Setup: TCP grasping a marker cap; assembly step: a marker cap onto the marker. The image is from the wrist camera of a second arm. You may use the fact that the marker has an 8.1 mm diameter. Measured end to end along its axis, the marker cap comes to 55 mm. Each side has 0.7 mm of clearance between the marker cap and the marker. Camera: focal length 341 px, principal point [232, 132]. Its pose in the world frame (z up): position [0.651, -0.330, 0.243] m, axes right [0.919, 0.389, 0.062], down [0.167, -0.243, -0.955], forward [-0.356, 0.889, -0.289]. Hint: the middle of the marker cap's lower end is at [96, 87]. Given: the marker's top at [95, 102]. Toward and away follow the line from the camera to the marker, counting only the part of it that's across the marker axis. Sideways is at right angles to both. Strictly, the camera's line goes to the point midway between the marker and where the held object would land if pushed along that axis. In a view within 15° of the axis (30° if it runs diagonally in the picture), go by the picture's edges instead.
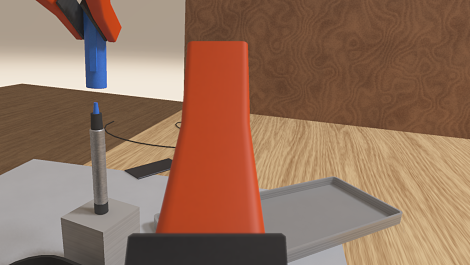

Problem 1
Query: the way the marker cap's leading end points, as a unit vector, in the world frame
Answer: [0.00, -0.04, -1.00]
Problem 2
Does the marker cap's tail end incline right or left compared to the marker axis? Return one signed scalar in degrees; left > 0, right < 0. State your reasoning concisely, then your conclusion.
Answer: Leading end at [96, 87]
30 mm back along its center line: [95, 41]
If it were straight, that would be at [94, 41]
The difference has a component of 1.3 px right
At about 1.67 px/mm, that's 1.3 / 1.67 = 0.8 mm
Its tail end leans asin(0.8 / 30) = 2° that way, so its leading end points left
So: -2
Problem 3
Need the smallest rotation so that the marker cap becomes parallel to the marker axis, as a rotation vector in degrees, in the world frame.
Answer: [2, 0, 0]
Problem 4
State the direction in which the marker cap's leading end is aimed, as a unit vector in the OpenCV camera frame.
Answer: [-0.08, 0.96, 0.26]
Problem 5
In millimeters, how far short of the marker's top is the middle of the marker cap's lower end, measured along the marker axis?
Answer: 10.6 mm
